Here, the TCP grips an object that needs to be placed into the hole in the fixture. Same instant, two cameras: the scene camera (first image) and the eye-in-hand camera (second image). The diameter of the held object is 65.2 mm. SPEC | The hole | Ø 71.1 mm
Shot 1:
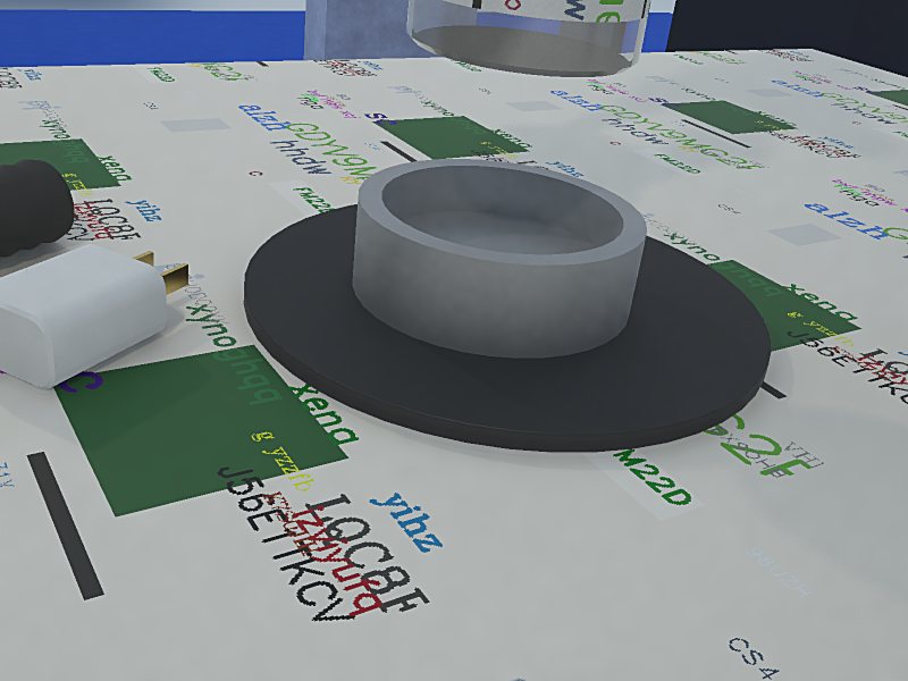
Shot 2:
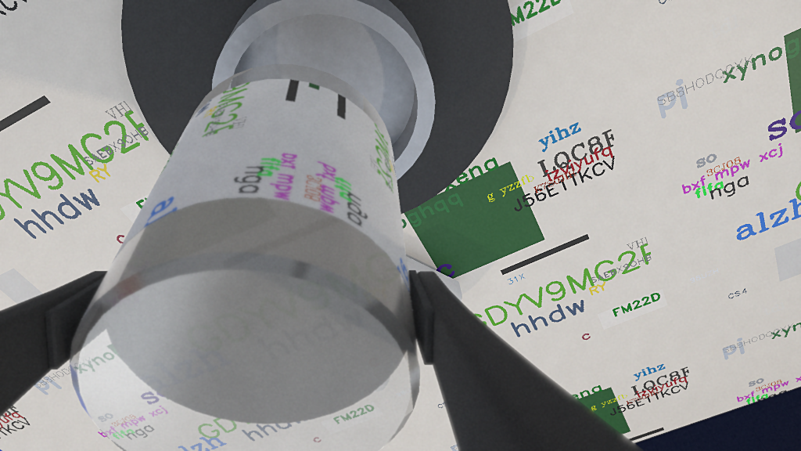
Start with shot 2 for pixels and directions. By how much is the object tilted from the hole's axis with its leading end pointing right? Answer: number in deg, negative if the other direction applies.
0

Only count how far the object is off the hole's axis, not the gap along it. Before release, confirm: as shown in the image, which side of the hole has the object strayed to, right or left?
Left

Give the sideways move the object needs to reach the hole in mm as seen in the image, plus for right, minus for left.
+9.0 mm
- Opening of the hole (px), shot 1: (502, 205)
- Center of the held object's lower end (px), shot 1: (521, 49)
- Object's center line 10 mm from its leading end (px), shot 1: (527, 12)
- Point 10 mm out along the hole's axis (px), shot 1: (507, 172)
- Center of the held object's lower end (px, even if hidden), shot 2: (291, 161)
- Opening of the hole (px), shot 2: (325, 109)
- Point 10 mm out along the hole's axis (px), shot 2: (324, 120)
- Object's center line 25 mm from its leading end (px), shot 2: (284, 202)
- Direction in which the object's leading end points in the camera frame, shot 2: [-0.07, -0.56, 0.83]
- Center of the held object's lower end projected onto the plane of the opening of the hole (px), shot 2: (301, 107)
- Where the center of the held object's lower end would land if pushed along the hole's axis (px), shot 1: (501, 195)

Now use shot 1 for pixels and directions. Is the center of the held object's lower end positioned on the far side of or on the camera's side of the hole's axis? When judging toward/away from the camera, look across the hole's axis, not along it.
Far side

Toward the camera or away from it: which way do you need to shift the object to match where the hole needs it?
Toward
